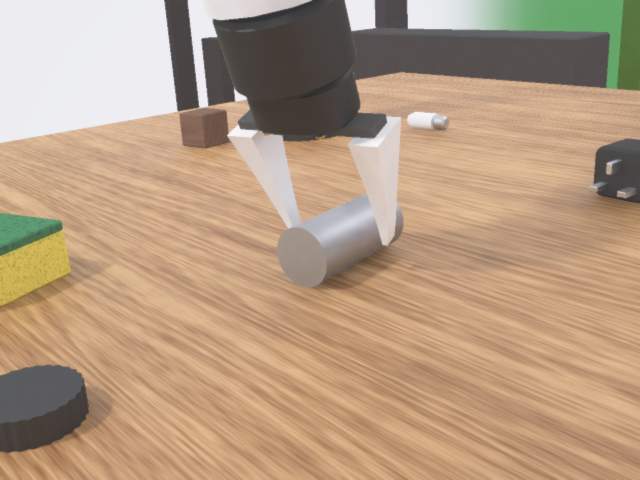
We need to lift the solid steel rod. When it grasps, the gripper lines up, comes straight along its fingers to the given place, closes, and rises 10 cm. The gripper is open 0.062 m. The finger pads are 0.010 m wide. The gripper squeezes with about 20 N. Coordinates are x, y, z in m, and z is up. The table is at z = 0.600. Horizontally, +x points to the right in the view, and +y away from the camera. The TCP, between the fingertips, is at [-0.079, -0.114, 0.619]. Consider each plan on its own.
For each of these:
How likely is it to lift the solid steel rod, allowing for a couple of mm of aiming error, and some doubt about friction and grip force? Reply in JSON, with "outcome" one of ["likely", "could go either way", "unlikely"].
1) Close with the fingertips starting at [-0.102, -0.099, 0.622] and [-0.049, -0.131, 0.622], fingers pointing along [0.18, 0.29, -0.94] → {"outcome": "could go either way"}
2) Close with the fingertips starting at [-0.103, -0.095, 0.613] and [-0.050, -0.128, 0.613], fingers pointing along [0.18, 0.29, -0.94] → {"outcome": "likely"}
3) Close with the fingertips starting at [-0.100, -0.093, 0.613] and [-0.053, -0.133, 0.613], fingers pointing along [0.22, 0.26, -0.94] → {"outcome": "likely"}
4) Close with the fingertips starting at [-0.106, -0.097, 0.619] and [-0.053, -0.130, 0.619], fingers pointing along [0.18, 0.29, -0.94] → {"outcome": "likely"}
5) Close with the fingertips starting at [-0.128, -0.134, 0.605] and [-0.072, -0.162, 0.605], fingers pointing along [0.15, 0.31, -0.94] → {"outcome": "unlikely"}
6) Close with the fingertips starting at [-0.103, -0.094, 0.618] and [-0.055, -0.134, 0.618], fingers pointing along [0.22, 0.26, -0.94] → {"outcome": "likely"}
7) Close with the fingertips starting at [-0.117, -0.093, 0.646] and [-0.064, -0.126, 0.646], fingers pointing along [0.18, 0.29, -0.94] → {"outcome": "unlikely"}
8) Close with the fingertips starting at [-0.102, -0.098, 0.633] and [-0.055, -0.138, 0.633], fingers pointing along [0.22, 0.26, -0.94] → {"outcome": "unlikely"}
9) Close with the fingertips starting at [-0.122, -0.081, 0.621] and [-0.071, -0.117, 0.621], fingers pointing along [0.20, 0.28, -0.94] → {"outcome": "unlikely"}
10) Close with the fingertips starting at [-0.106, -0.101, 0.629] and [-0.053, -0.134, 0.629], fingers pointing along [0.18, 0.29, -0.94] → {"outcome": "unlikely"}
